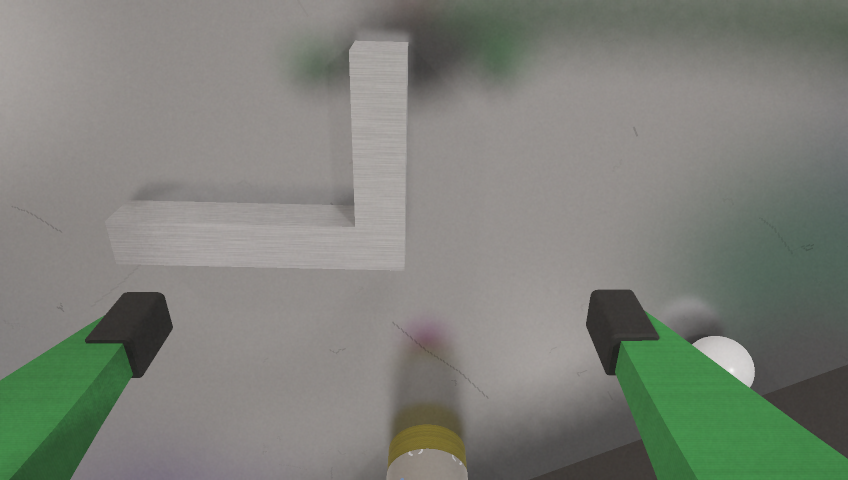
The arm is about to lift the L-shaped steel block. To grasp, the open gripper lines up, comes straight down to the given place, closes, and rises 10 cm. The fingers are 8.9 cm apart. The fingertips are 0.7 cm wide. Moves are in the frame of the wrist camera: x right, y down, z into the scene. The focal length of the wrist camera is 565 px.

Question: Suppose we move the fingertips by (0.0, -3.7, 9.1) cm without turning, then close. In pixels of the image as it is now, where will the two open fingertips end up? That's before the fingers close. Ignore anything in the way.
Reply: (278, 181) and (516, 180)

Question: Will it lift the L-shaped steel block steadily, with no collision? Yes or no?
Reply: Yes

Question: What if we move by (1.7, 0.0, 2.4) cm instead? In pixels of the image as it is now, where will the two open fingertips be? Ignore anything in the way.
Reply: (280, 298) and (628, 297)
